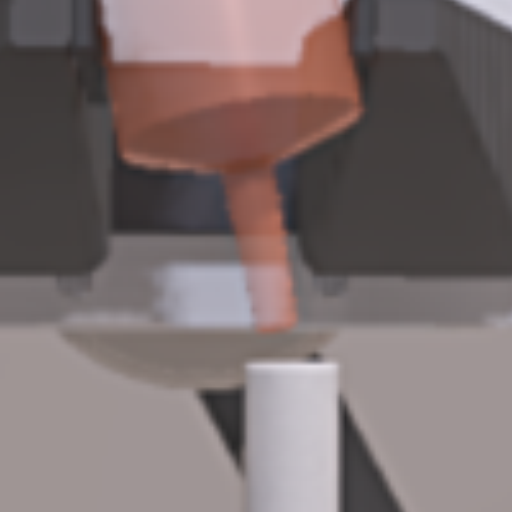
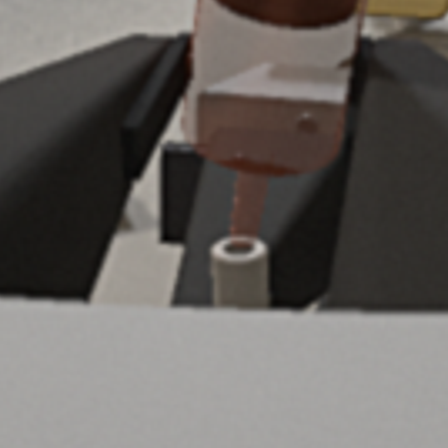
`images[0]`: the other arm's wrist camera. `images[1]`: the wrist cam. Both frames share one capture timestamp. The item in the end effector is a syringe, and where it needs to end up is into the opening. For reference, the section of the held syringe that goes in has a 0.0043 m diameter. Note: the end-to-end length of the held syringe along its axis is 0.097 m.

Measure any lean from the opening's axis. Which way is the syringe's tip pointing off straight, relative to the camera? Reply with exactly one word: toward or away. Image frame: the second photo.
away
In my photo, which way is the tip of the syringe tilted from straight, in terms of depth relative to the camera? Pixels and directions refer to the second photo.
Away from the camera
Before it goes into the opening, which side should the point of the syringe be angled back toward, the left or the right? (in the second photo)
It should be angled back toward the right.
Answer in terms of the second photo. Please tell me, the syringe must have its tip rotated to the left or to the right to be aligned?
To the right.
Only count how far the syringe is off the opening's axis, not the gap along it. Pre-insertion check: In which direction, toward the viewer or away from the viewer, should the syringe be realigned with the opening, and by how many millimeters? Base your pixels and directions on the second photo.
Away from the viewer, 3.3 mm
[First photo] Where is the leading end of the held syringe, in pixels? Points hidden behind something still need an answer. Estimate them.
(276, 328)
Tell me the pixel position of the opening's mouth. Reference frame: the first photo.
(291, 363)
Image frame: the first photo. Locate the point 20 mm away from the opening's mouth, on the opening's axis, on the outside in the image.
(294, 112)
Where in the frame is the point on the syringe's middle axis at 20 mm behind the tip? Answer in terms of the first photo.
(233, 93)
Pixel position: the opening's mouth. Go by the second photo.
(239, 248)
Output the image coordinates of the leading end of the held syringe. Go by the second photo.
(243, 240)
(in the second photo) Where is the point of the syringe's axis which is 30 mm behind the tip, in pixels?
(275, 37)
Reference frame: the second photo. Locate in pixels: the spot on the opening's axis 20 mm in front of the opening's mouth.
(233, 109)
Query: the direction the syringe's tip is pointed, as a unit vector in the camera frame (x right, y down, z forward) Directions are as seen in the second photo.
[-0.19, 0.89, 0.41]
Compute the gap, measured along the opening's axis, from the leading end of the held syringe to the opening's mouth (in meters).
0.0028 m
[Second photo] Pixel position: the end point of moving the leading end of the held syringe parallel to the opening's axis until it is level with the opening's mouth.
(243, 259)
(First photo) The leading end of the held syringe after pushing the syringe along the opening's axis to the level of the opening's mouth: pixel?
(276, 363)
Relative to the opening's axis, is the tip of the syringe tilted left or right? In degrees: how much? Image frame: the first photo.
right, 11°
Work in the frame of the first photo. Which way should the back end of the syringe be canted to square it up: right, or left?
It should be canted right.
